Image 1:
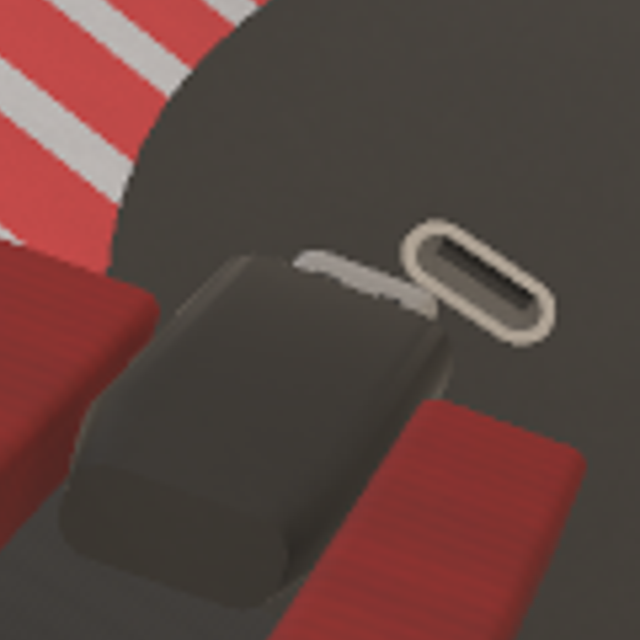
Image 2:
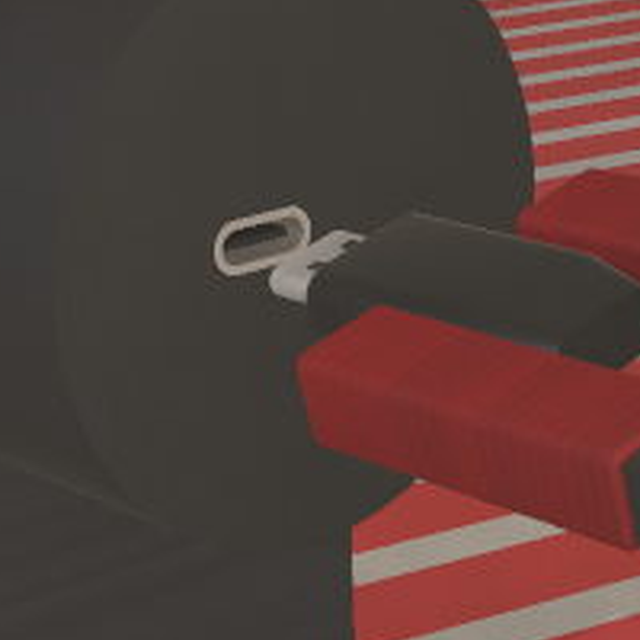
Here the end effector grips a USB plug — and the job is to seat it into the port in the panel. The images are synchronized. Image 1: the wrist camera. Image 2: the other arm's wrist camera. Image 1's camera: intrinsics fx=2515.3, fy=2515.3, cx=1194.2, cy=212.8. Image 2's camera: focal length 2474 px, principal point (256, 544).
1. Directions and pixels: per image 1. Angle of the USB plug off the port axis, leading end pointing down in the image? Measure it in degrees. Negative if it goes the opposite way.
0
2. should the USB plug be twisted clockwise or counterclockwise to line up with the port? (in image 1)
clockwise
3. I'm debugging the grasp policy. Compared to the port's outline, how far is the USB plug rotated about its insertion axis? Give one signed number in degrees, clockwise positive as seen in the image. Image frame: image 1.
-15°
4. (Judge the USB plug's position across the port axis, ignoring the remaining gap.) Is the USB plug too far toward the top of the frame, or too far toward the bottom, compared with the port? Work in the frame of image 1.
Too far toward the top
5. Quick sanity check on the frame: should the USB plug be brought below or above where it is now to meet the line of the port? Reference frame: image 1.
Below
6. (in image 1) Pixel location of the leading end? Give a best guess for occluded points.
(368, 286)
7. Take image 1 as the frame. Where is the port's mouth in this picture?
(479, 283)
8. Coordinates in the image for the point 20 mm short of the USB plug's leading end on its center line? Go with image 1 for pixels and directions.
(254, 432)
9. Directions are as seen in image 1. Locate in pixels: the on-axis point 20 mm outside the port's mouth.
(391, 415)
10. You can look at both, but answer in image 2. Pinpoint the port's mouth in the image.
(263, 240)
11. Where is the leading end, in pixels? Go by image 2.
(307, 261)
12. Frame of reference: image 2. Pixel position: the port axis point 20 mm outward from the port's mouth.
(430, 285)
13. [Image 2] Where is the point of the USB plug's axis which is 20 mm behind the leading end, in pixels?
(489, 310)
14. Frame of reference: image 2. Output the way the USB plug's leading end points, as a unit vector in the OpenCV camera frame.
[-0.64, -0.26, 0.72]
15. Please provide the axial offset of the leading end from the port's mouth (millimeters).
11.6
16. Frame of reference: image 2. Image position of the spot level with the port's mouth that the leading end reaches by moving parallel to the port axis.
(213, 236)
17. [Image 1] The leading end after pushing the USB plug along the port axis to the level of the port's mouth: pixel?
(421, 218)
